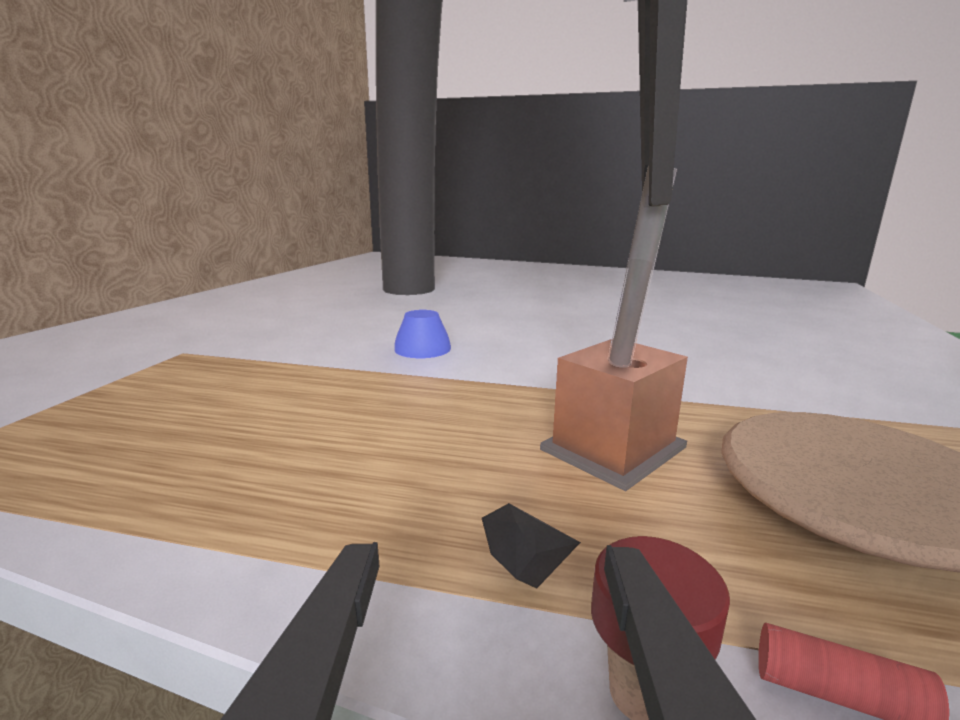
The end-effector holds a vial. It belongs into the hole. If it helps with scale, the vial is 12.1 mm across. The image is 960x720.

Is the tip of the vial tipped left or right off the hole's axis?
Left

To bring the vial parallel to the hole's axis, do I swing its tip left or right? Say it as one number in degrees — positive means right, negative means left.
+5.9

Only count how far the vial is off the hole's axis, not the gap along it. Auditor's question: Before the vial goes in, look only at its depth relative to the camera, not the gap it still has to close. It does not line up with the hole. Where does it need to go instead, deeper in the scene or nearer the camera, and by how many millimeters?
Deeper in the scene, 5.0 mm

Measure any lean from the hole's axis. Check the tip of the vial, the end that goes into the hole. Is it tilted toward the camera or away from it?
Away from it
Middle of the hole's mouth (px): (631, 362)
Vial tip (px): (619, 362)
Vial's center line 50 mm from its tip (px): (640, 267)
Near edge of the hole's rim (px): (631, 367)
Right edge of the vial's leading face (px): (629, 364)
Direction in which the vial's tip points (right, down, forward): [-0.09, 0.90, 0.42]

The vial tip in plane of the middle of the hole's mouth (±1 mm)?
Yes
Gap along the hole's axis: 0.9 mm
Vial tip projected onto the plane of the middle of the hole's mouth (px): (618, 364)
